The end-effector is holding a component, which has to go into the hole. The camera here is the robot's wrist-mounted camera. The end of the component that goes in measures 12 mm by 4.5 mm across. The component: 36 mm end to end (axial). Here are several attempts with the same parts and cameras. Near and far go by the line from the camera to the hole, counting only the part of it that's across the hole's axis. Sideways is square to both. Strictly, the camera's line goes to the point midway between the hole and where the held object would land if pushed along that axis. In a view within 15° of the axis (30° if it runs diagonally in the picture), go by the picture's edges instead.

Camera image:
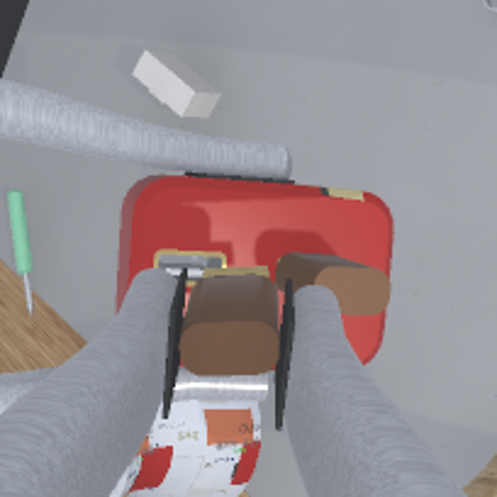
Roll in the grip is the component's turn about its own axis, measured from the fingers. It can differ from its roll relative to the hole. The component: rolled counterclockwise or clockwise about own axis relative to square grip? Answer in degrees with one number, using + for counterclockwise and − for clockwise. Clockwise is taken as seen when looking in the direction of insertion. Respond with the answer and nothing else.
9
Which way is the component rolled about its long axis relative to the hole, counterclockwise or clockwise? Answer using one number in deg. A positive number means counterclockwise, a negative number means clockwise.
9
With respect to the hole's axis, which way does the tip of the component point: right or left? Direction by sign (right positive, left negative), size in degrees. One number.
16
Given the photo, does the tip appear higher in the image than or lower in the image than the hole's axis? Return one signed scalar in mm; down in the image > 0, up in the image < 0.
0.4
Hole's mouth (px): (189, 268)
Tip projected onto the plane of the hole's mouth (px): (219, 269)
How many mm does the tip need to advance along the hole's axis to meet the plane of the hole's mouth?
Unclear from nearly end-on: roughly 1 to 21 mm. A side view would help.

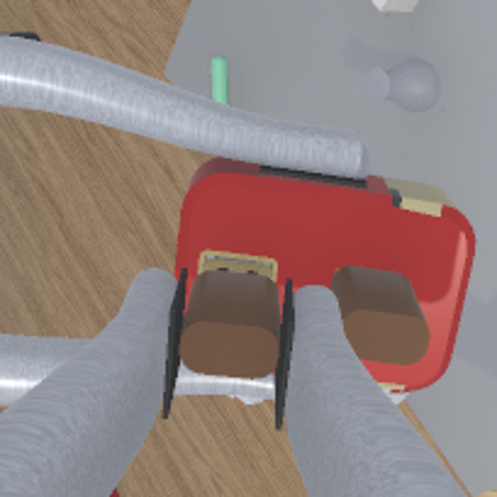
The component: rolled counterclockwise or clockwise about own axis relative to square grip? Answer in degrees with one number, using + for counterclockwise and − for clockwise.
0
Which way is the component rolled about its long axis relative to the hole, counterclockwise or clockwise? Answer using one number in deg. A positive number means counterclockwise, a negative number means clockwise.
2
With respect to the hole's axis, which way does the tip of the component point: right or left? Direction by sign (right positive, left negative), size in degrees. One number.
0
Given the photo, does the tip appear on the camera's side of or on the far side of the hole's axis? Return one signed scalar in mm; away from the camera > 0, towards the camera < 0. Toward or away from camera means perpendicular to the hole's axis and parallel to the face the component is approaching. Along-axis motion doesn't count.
0.0
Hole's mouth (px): (237, 272)
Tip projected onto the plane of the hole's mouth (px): (237, 272)
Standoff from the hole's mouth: 0.2 mm

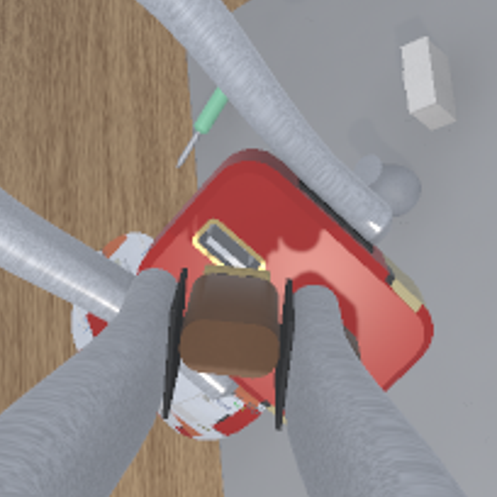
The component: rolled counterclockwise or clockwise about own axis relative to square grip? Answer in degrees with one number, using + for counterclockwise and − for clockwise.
0
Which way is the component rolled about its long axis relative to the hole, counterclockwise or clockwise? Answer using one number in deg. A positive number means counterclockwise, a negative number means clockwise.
36
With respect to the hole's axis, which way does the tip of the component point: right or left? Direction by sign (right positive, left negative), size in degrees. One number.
-2
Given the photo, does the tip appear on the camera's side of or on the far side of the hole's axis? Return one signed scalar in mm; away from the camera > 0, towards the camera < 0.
1.7
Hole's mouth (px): (229, 252)
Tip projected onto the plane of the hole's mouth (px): (239, 263)
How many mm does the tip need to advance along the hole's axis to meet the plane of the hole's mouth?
Unclear from nearly end-on: roughly 0 to 18 mm. A side view would help.

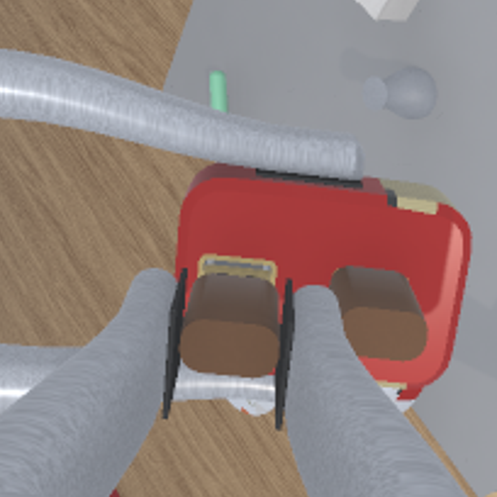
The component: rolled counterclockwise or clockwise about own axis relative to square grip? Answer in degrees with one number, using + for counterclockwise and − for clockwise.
0
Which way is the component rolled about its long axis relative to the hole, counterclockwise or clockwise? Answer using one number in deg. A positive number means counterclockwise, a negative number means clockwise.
0
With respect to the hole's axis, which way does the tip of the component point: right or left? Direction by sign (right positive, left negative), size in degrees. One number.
0
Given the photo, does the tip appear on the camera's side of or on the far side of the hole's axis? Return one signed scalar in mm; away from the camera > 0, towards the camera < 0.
0.0
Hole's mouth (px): (236, 275)
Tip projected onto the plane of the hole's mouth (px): (236, 275)
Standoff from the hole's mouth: 1.9 mm

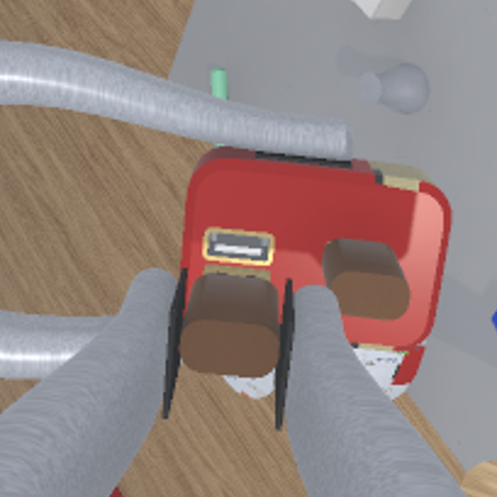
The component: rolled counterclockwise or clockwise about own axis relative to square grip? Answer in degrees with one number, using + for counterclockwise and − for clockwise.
0
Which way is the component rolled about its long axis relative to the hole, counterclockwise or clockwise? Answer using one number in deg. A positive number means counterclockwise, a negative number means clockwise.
0
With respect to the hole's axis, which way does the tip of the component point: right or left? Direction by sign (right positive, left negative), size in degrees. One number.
0
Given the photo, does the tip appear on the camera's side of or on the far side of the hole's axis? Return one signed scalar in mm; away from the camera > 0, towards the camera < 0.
0.0
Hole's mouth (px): (238, 246)
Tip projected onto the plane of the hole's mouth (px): (239, 246)
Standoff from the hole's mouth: 21.7 mm

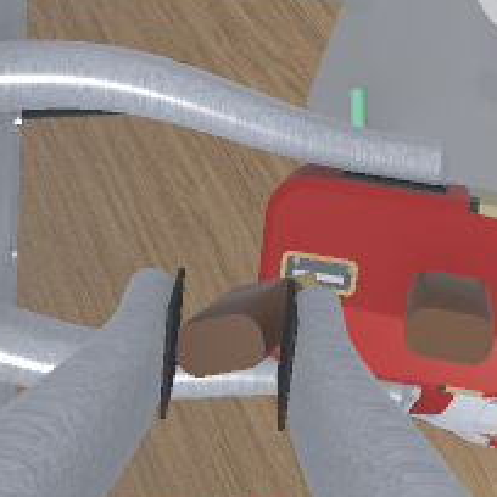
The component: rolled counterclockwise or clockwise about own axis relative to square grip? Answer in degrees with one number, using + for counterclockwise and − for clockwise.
23
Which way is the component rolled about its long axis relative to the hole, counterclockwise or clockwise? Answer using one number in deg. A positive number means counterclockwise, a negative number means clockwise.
23
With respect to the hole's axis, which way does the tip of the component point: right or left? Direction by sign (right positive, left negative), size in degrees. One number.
9
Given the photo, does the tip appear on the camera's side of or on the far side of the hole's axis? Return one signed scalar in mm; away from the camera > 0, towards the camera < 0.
3.0
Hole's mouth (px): (318, 273)
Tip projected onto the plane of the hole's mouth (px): (294, 277)
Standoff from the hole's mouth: 7.6 mm

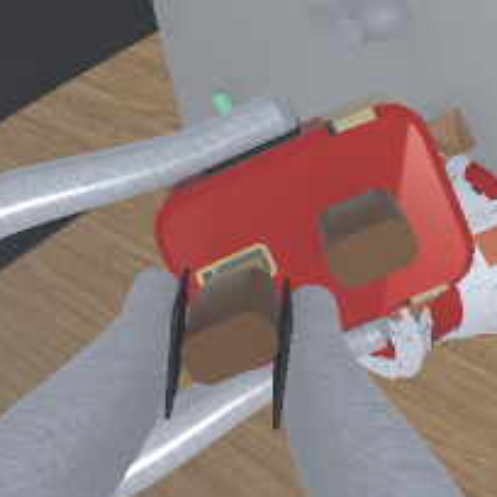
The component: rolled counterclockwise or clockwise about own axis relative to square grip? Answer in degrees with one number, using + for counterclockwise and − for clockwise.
31
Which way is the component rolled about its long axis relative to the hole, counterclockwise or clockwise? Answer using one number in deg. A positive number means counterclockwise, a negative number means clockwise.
0
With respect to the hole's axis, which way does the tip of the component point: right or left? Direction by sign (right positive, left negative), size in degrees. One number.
0
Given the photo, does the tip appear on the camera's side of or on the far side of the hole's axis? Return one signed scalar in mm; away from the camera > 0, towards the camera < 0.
0.2
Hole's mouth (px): (236, 272)
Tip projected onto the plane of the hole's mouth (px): (237, 273)
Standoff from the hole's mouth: 2.8 mm

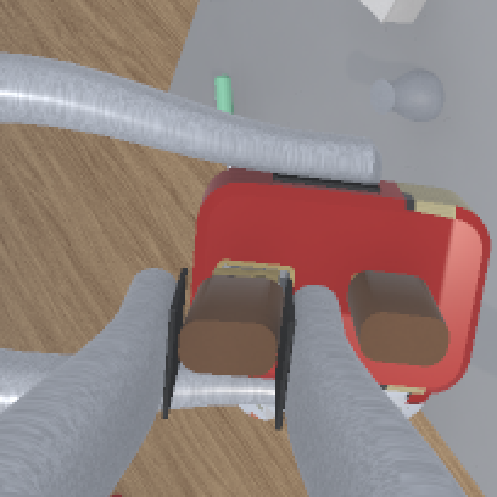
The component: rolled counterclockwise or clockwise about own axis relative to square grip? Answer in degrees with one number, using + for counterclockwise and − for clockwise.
4
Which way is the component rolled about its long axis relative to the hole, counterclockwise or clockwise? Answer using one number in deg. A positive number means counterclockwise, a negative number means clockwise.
4
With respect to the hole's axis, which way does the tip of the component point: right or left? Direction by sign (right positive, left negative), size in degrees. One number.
4
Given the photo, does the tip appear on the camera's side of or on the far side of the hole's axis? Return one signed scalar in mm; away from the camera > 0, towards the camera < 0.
-0.2
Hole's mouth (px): (254, 280)
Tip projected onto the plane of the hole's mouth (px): (246, 279)
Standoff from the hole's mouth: 0.5 mm
